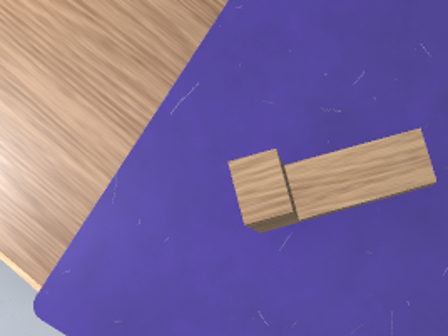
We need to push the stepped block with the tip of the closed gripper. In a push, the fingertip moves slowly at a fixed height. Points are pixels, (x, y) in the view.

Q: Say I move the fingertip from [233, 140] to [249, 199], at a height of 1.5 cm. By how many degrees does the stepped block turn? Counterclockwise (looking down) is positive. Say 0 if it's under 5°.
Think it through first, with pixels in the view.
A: In the view, it goes mostly down.
The center of mass is at [310, 185].
The push's line passes left of the center of mass.
Pushing down, left of the center of mass, turns it counterclockwise.
Answer: 30
